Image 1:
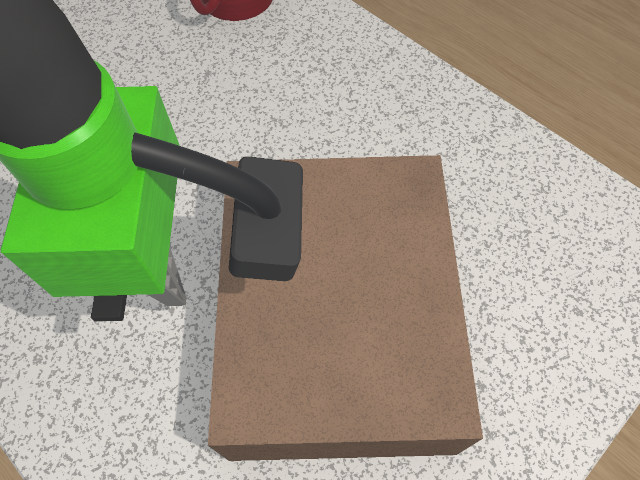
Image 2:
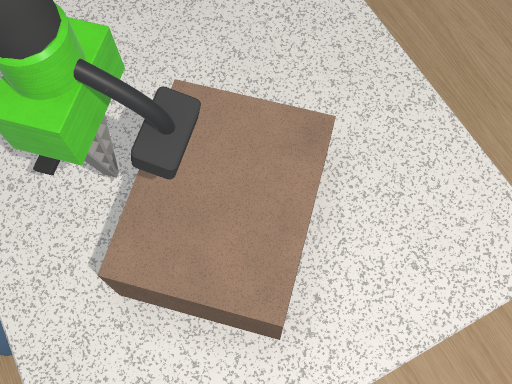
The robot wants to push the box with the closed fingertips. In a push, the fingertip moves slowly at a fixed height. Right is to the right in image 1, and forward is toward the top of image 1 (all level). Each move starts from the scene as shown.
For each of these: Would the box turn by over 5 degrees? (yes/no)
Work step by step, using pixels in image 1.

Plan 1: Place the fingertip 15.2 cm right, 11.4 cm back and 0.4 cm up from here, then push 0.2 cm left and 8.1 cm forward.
Center of mass: (338, 303)
Path: (406, 476) to (394, 344)
Looking along the push, its line passes 3.6 cm right of the center of mass.
Pushing on the right turns it counterclockwise.
Answer: yes

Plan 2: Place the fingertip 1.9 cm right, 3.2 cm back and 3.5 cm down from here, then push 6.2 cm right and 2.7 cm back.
Center of mass: (338, 303)
Path: (209, 359) to (293, 396)
Looking along the push, its line passes 6.8 cm right of the center of mass.
Pushing on the right turns it counterclockwise.
Answer: yes
